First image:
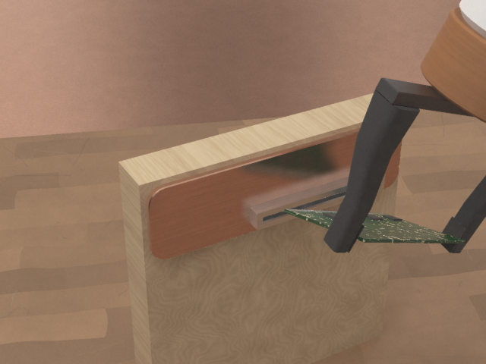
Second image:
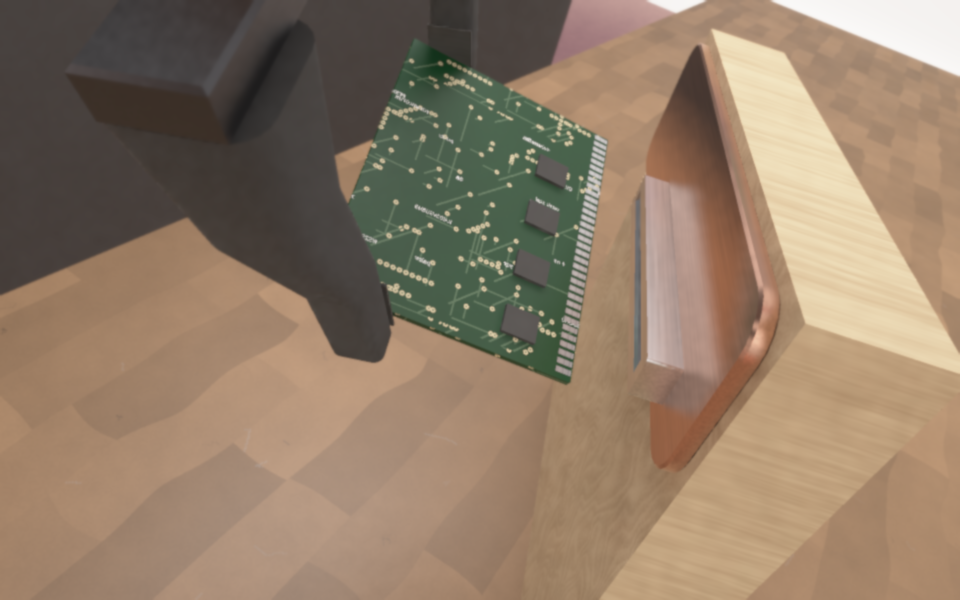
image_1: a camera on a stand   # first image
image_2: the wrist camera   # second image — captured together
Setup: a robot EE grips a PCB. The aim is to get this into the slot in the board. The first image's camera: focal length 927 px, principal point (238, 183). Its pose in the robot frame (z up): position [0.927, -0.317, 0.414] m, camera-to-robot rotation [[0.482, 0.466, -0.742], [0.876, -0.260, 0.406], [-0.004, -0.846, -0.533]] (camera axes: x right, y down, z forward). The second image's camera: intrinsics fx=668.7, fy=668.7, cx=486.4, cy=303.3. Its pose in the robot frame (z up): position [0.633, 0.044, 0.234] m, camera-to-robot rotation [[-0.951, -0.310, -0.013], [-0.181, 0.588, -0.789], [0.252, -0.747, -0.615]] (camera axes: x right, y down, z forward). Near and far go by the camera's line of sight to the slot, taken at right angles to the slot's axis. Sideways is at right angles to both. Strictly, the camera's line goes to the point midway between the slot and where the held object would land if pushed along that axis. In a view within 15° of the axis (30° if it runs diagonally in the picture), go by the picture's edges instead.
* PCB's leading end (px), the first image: (335, 212)
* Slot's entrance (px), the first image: (322, 201)
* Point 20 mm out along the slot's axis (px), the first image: (345, 220)
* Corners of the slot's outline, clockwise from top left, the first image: (264, 217), (377, 182), (377, 185), (264, 221)
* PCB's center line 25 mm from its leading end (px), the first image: (371, 225)
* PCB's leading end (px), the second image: (590, 249)
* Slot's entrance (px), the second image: (637, 265)
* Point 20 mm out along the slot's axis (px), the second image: (556, 238)
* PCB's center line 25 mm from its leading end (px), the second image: (494, 205)
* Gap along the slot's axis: 11.7 mm
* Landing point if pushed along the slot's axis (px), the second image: (637, 265)
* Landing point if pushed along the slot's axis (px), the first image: (323, 201)
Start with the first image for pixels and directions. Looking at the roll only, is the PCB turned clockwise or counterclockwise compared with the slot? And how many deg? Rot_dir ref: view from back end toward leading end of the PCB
22° clockwise
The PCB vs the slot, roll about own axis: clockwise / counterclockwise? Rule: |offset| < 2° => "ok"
Clockwise
